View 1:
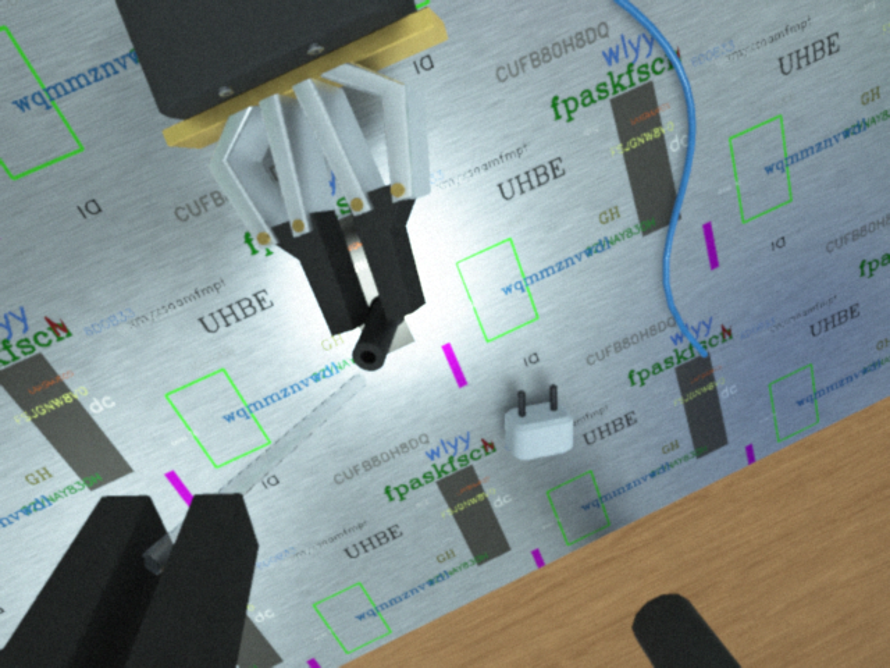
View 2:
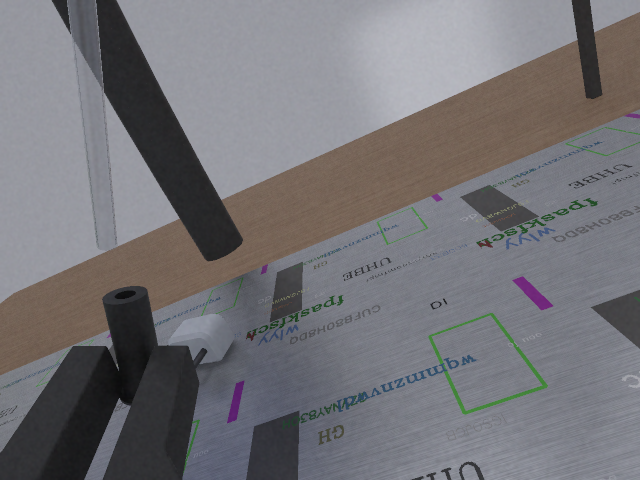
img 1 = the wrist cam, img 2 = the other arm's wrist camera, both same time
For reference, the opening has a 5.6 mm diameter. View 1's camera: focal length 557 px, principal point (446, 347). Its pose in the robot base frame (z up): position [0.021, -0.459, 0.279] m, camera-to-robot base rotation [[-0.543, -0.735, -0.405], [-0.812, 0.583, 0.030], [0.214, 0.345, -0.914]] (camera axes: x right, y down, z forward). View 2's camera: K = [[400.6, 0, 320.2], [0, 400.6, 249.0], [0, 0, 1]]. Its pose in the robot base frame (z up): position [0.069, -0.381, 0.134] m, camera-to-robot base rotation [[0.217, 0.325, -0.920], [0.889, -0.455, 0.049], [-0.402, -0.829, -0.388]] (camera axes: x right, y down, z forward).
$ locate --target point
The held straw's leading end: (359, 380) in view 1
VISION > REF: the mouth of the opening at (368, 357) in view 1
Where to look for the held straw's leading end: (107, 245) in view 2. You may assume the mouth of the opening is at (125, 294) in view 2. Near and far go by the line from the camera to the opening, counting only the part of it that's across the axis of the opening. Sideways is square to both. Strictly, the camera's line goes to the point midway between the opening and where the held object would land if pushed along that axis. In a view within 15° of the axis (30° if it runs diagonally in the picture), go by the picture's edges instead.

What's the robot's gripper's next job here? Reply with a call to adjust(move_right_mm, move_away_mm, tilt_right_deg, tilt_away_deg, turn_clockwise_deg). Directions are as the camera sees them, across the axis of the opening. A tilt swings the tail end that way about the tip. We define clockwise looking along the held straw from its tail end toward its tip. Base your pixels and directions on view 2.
adjust(1.8, 0.3, -5, 17, 0)
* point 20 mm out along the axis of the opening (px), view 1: (353, 393)
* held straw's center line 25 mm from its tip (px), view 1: (313, 421)
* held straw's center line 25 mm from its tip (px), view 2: (97, 156)
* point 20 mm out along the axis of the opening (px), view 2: (110, 227)
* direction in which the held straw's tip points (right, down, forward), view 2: [-0.19, 0.83, 0.52]
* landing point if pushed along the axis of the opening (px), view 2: (118, 296)
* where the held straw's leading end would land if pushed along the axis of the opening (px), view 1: (370, 353)
